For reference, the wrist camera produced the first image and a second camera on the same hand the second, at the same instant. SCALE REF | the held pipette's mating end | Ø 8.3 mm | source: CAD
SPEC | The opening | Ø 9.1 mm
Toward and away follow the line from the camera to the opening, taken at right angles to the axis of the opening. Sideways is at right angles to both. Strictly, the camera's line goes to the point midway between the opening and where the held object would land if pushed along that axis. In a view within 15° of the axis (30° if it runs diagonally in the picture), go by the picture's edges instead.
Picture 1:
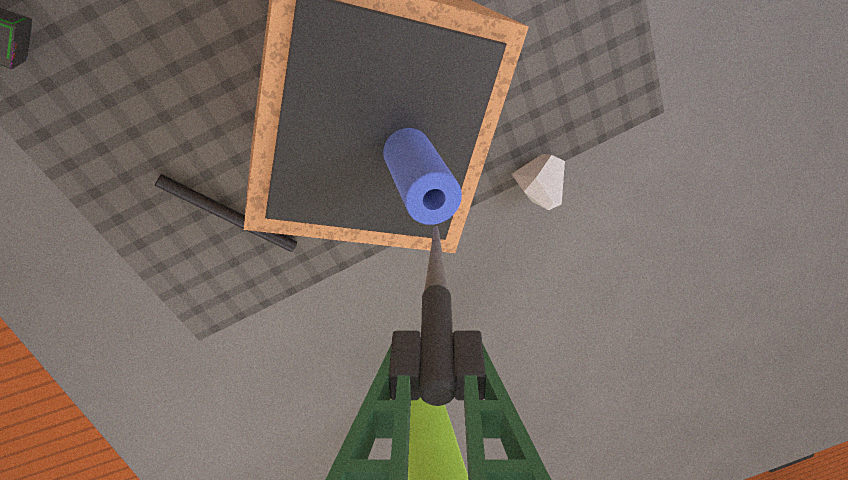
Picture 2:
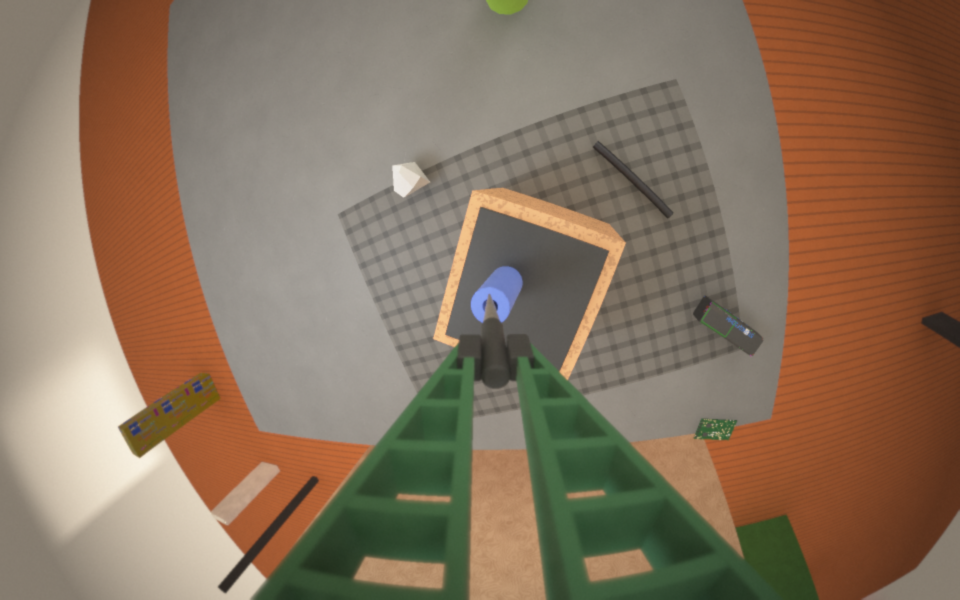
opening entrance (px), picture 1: (434, 199)
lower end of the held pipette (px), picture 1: (436, 227)
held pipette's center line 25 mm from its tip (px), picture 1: (436, 263)
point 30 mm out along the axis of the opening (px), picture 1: (455, 237)
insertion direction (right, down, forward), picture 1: [-0.23, -0.50, 0.84]
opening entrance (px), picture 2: (490, 306)
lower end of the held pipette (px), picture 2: (489, 295)
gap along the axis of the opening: 6.5 mm
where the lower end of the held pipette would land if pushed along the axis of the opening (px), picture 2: (492, 291)
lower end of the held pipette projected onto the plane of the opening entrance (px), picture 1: (432, 219)
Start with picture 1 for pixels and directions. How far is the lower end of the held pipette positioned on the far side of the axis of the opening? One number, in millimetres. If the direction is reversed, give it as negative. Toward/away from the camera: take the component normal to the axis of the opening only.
+7.7
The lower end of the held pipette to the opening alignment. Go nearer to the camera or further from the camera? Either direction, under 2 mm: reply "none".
nearer
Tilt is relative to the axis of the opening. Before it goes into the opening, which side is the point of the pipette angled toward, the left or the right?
It's angled toward the right.
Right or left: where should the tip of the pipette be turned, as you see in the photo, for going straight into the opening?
left
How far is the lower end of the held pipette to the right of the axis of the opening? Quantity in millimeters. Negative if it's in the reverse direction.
-4.5
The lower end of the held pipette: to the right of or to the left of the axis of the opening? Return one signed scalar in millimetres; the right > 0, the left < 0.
-4.5
